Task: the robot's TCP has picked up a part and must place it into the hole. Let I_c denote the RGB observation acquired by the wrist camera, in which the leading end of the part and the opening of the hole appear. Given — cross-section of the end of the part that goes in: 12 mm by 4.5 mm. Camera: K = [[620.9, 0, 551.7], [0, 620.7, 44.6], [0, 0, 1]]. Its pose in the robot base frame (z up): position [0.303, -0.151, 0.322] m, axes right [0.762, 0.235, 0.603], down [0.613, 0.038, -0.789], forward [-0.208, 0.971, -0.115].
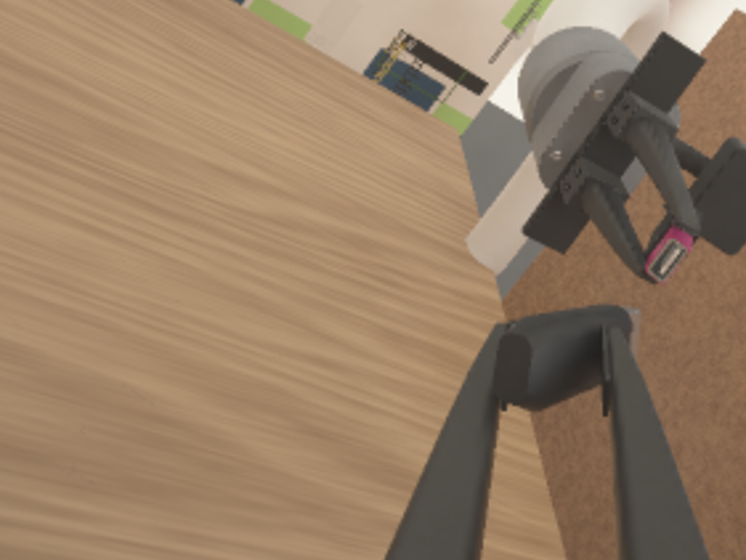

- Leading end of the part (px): (630, 334)
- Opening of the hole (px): (667, 260)
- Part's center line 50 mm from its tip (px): (522, 365)
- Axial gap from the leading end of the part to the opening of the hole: 52.3 mm
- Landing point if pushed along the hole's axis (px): (654, 260)
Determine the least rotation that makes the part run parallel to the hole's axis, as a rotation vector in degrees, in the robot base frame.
[5, -1, 21]
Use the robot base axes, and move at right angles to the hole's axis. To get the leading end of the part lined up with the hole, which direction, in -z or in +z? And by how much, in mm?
+z, 2.6 mm
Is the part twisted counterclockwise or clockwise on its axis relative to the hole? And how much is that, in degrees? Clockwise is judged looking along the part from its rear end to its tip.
Counterclockwise, 33°
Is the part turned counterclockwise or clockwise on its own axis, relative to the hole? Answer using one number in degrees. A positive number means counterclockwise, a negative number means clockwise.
33
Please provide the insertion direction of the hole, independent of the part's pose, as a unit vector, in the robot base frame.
[0.00, 1.00, 0.06]
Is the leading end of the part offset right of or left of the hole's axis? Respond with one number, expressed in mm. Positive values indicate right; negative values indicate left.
-3.8
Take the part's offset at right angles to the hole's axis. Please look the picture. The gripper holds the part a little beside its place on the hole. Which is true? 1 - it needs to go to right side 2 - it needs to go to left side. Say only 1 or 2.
1
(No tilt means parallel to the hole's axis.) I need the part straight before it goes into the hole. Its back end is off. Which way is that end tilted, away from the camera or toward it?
Toward the camera.
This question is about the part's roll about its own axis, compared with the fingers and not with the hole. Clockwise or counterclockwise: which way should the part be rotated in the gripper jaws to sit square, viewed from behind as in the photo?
Counterclockwise
